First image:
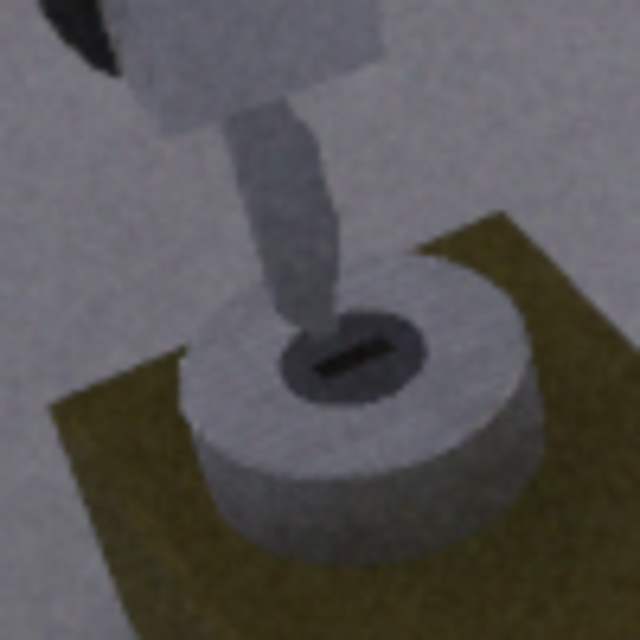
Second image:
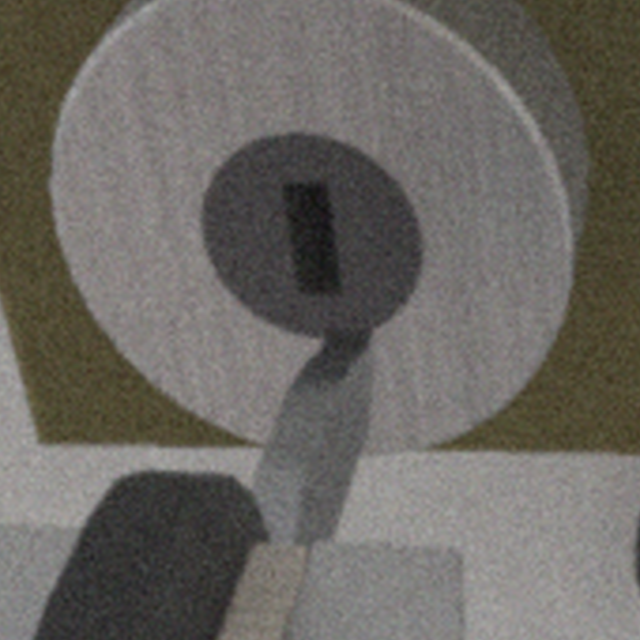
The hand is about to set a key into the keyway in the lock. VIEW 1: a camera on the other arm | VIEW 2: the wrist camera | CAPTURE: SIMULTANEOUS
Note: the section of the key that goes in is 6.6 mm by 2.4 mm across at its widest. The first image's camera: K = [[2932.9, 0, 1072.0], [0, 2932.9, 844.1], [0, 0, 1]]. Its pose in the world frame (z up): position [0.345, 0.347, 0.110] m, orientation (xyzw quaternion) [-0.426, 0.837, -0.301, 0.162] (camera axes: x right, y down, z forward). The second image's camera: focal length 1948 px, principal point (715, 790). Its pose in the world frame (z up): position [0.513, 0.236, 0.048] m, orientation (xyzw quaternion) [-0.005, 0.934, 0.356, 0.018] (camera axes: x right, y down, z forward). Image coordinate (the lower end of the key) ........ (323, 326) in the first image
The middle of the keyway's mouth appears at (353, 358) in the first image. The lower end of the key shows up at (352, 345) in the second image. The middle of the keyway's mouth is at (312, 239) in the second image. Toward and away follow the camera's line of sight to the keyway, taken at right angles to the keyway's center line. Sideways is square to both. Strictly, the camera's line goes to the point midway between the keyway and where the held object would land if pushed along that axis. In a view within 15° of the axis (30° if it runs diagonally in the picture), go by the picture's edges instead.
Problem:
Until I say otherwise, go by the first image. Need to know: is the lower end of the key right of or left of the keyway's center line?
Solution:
Left
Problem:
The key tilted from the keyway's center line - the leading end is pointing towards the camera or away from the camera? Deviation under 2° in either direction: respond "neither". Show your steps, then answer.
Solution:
Leading end at (323, 326)
20 mm back along its center line: (267, 125)
If it were straight, that would be at (269, 125)
The difference has a component of 0.3 px away from the camera
At about 7.64 px/mm, that's 0.3 / 7.64 = 0.0 mm
Its back end leans asin(0.0 / 20) = 0° that way
=> neither
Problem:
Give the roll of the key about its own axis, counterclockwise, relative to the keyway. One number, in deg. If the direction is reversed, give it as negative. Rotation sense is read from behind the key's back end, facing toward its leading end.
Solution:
-3
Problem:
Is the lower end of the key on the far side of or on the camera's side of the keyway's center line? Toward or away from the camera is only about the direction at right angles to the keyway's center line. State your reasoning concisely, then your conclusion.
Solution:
The first image: leading end at (323, 326), keyway at (353, 358)
The second image: leading end at (352, 345), keyway at (312, 239)
Let g be the gap along the axis, d the offset away from the first image's camera, and s the offset to the right in the first image
s ≈ -1.7 mm
In the first image it looks 3.0 mm out along the axis: 0.78 g + 0.63 d = 3.0
In the second image it looks 4.1 mm across the axis (right is positive): -0.98 d - 0.19 s = 4.1
Solving: g = 7.0 mm, d = -3.9 mm
=> Camera's side
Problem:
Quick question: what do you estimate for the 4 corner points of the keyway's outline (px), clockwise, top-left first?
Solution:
(310, 365), (382, 334), (396, 350), (324, 382)
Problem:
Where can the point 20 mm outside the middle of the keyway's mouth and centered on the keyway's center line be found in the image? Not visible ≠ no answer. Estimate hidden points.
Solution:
(303, 166)
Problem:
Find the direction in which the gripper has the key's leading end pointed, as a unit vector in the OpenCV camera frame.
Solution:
[0.02, 0.64, 0.77]
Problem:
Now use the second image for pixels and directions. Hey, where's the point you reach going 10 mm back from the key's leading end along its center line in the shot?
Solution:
(317, 442)
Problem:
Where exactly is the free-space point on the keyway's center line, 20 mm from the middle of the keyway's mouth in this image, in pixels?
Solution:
(235, 424)
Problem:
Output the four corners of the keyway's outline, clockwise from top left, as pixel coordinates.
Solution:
(281, 182), (327, 182), (343, 294), (298, 294)
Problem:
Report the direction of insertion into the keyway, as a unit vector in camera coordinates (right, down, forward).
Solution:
[0.04, -0.67, 0.75]
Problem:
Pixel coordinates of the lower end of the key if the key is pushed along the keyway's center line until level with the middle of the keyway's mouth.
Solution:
(374, 285)
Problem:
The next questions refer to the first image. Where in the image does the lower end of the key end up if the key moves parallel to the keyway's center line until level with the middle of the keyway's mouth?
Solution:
(340, 390)
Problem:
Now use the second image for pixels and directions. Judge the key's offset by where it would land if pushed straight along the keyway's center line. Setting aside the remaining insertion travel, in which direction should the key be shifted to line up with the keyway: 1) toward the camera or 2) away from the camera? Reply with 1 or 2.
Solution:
1
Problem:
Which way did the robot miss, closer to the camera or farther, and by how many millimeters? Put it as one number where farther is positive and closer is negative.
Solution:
+1.1 mm
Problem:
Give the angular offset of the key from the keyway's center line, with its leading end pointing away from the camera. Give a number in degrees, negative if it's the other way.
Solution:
0
